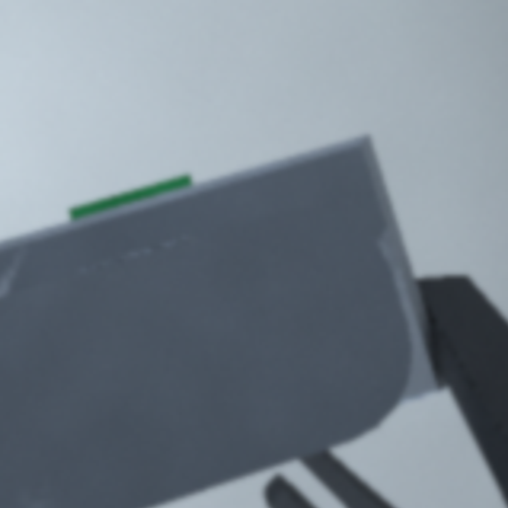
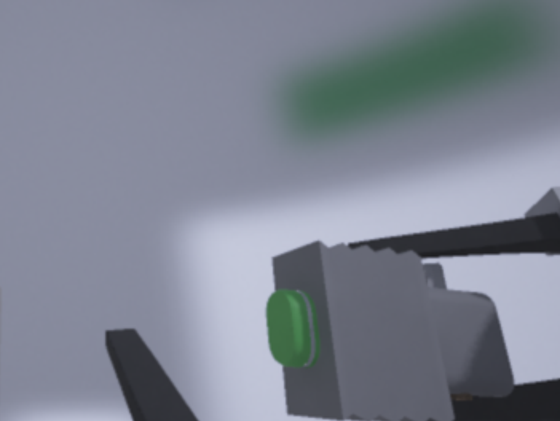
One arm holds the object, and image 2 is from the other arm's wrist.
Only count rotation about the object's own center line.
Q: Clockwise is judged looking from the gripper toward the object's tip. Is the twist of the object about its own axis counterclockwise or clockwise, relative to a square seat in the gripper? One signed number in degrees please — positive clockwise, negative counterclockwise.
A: -11.7
